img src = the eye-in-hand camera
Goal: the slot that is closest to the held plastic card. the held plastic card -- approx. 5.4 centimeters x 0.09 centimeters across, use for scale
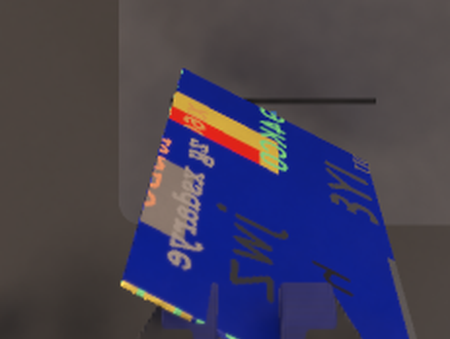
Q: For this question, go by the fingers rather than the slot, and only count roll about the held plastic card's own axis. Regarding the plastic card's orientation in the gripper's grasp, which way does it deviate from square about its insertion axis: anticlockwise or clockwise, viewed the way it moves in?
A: Clockwise
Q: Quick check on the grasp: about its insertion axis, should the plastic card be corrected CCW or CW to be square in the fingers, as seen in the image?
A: CCW
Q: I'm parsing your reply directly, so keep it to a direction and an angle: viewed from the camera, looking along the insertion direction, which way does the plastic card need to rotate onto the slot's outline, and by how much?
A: counterclockwise 27°
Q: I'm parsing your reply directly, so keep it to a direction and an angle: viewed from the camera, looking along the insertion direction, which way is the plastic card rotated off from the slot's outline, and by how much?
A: clockwise 27°
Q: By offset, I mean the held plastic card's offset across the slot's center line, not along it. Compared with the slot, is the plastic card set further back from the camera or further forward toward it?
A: Further back
